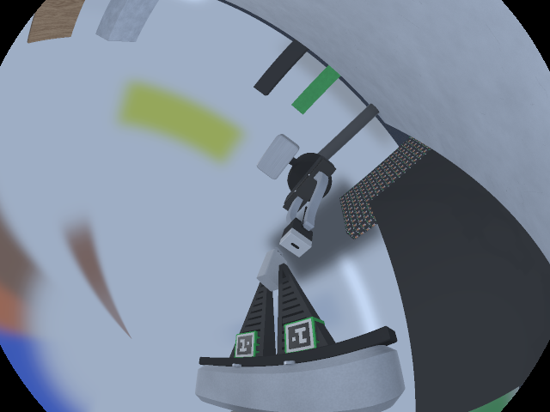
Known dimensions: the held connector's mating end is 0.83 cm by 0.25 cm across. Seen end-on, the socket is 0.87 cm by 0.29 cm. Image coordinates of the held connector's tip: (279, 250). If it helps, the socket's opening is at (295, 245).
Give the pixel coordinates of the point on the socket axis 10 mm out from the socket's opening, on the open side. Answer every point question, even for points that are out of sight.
(293, 253)
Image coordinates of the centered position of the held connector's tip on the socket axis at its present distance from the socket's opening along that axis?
(291, 262)
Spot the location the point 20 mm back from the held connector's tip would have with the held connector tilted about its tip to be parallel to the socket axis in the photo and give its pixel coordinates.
(272, 269)
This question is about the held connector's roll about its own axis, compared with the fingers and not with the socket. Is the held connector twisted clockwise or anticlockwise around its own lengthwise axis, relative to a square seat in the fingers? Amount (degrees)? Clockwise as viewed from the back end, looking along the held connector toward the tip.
Can't tell exactly from this view: somewhere between 6° clockwise and 26° anticlockwise. I'd look again from closer, or from another side.
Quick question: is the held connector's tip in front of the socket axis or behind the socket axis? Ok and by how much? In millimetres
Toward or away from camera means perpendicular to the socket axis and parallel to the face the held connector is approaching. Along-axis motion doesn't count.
in front, 9 mm
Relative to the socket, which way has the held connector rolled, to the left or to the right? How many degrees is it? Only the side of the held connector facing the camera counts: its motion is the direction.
Hard to tell from this view: probably between 4° left and 28° right. A closer look or another angle would help.
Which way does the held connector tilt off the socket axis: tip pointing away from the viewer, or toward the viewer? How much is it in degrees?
0°
